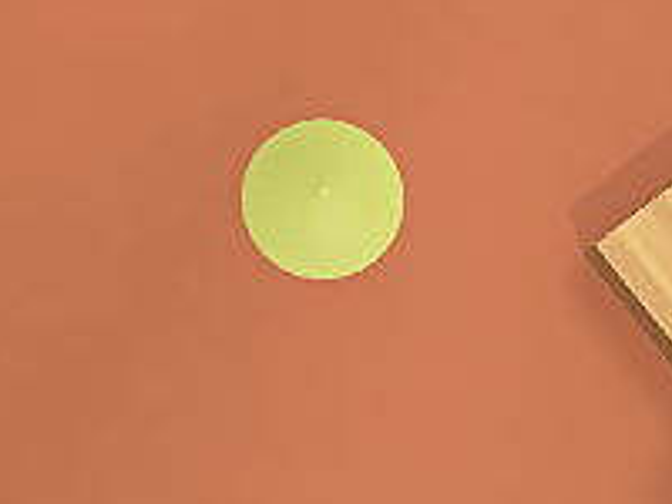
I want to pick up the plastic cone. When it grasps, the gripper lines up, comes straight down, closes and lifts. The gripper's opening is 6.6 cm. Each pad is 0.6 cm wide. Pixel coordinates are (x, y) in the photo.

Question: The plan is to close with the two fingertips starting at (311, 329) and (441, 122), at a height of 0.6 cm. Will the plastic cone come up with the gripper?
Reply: No
